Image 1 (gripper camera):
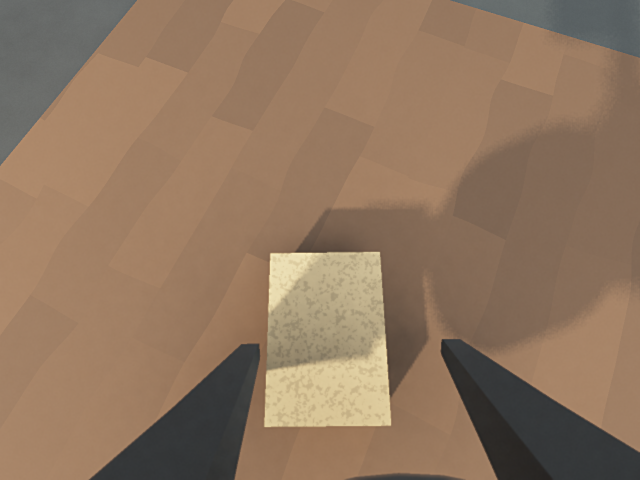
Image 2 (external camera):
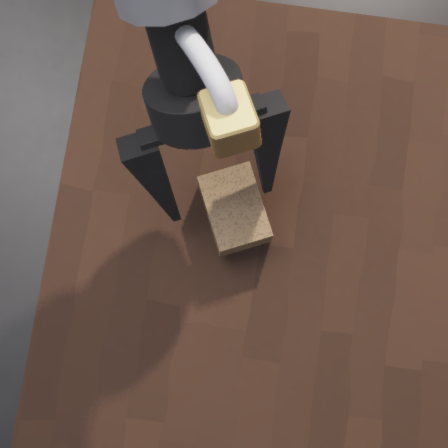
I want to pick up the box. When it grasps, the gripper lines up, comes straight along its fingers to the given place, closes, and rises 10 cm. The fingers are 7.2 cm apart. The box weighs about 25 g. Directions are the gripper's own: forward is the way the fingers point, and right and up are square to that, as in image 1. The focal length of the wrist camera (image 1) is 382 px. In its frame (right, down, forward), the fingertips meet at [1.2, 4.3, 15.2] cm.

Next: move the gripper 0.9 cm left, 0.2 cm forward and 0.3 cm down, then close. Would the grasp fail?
No.
